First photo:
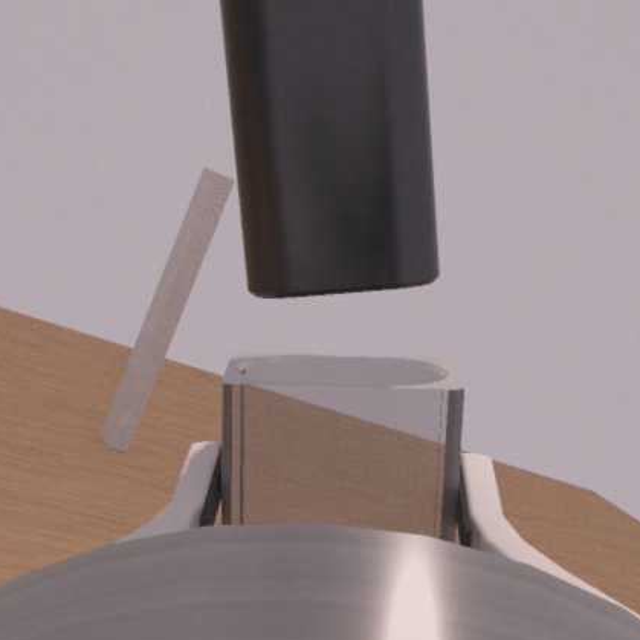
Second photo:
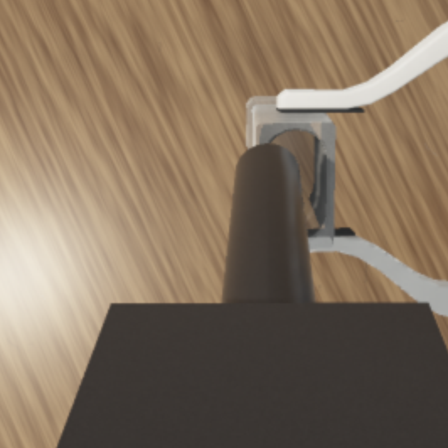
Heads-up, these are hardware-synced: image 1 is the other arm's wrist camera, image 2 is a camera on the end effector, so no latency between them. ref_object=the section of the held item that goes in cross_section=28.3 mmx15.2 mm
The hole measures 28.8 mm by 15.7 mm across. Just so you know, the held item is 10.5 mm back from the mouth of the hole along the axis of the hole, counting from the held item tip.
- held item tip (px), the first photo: [344, 288]
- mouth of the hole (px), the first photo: [342, 369]
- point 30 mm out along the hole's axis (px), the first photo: [349, 154]
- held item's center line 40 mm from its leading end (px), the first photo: [321, 2]
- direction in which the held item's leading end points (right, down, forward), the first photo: [0.08, 0.98, 0.20]
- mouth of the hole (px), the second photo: [295, 187]
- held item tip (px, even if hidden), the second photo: [267, 199]
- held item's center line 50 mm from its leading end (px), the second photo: [268, 303]
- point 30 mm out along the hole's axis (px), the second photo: [307, 223]
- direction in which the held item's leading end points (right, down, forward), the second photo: [0.03, -0.40, 0.91]
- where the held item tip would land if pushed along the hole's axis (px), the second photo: [265, 188]
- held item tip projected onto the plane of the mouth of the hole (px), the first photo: [342, 357]
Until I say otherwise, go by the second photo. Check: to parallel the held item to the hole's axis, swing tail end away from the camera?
no
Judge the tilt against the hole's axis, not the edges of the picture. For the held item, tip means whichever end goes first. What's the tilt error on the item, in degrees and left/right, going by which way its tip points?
4° right
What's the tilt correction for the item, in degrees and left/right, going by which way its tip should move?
4° left
